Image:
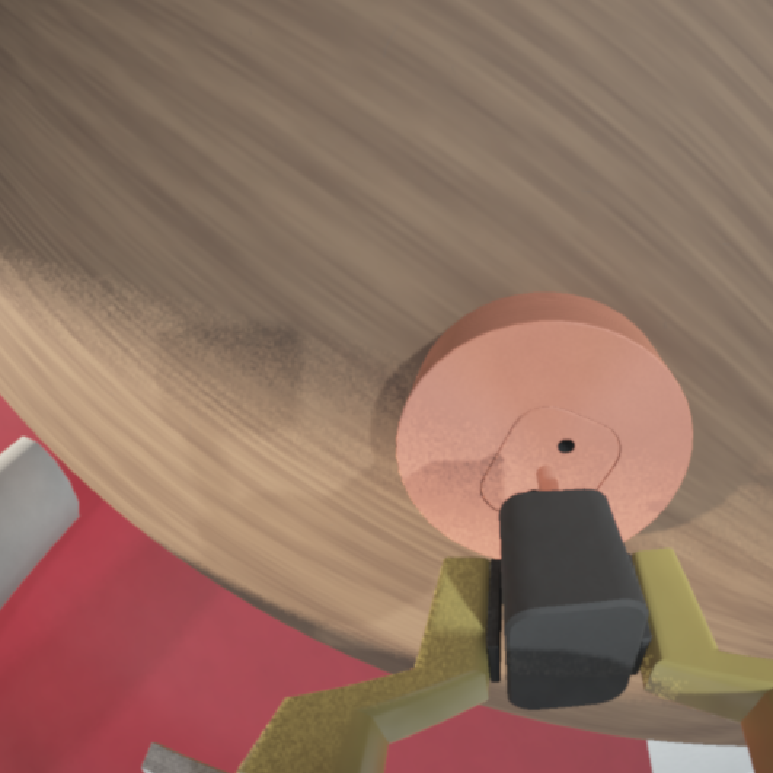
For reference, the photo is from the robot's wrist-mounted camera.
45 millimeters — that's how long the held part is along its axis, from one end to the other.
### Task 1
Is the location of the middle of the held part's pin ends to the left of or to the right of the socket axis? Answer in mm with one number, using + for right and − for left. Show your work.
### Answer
Tip at (544, 505), socket at (549, 472)
Gap along the axis ≈ 19.1 mm
Pushed straight in, it lands at (540, 458)
Its miss has a component of 7.3 px left
Scale that way ≈ 3.7 px/mm
Offset = 7.3 / 3.7 = 2.0 mm
=> -2.0

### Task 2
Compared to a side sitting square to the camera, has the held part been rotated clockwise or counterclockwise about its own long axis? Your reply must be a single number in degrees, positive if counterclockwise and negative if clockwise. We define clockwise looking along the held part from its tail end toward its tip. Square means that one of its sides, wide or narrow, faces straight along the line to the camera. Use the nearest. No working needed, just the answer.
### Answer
-9

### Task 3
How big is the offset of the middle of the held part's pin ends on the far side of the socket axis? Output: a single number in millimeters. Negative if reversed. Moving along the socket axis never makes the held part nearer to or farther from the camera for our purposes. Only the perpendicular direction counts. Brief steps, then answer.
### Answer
Tip at (544, 505), socket at (549, 472)
Gap along the axis ≈ 19.1 mm
Pushed straight in, it lands at (540, 458)
Its miss has a component of 14.8 px to the near side
Scale that way ≈ 2.91 px/mm
Offset = 14.8 / 2.91 = 5.1 mm
=> -5.1

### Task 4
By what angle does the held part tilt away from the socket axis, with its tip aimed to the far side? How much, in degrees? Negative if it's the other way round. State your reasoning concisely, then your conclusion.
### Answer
If it were straight, the held part would be seen about 42° from end-on
It's seen about 38° from end-on
Its tail end leans 42 - 38 = 4° to the near side, so its tip points to the far side
=> 4

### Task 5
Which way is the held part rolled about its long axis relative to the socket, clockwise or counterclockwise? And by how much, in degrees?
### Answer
counterclockwise, 26°

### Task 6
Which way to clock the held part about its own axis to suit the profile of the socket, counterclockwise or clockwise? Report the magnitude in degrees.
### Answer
clockwise, 26°
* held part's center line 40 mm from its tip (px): (569, 642)
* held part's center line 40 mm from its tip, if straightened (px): (555, 651)
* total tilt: 5°
